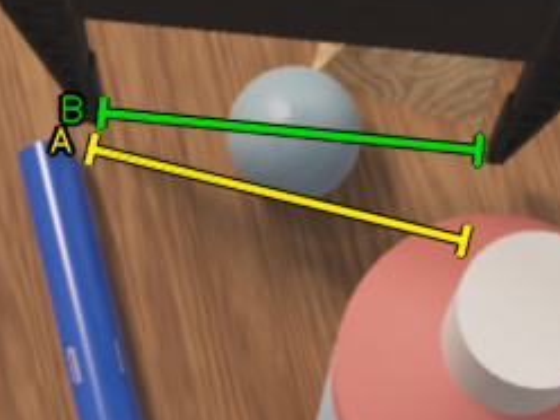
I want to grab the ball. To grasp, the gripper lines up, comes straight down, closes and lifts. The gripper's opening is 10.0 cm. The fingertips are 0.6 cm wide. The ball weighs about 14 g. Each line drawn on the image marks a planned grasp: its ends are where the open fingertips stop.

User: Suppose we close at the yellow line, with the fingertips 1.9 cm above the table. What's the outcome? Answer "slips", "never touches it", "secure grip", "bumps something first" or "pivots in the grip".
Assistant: slips
